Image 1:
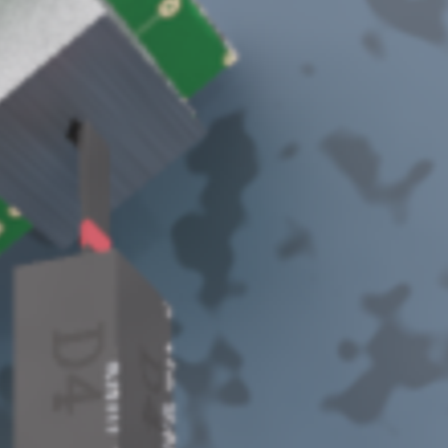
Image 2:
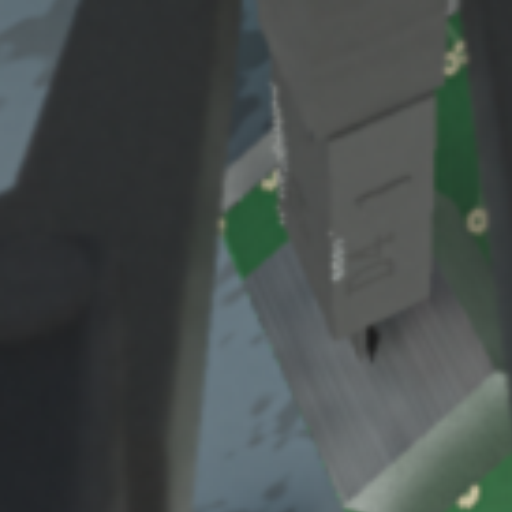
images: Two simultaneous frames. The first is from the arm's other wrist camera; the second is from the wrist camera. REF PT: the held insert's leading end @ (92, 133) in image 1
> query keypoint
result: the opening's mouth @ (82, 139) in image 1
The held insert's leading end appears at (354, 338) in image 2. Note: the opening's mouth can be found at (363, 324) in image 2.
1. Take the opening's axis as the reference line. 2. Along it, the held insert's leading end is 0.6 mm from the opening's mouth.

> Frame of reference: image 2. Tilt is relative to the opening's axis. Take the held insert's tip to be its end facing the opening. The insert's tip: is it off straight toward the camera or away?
Away, by 20°.

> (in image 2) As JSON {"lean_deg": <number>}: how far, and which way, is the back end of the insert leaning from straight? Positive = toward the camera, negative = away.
{"lean_deg": 20}

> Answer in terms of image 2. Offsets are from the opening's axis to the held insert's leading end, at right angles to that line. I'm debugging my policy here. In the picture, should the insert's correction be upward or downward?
Upward

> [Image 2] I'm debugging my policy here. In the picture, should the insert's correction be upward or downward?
Upward

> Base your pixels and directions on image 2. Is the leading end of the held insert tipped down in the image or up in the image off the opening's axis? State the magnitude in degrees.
Down, 24 degrees

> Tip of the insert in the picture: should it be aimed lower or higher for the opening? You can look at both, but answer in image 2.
higher

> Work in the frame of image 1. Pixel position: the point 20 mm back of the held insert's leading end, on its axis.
(95, 378)

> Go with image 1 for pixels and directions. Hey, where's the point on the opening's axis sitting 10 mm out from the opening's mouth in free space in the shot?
(147, 229)

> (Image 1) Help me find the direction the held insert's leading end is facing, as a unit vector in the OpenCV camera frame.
[-0.04, -0.94, 0.33]

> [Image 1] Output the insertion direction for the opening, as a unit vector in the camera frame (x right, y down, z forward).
[-0.51, -0.74, 0.44]

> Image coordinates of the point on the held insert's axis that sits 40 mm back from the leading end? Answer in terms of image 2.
(350, 42)

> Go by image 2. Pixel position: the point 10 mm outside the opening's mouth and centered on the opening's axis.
(302, 297)

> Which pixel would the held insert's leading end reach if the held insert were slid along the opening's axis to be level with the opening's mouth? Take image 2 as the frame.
(358, 340)

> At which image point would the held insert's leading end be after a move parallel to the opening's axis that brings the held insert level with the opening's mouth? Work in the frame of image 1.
(88, 127)

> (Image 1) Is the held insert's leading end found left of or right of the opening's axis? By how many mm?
Right, 0.9 mm

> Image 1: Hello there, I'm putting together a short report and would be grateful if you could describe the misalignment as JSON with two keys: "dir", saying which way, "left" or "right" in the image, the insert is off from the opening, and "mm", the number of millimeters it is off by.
{"dir": "right", "mm": 0.9}
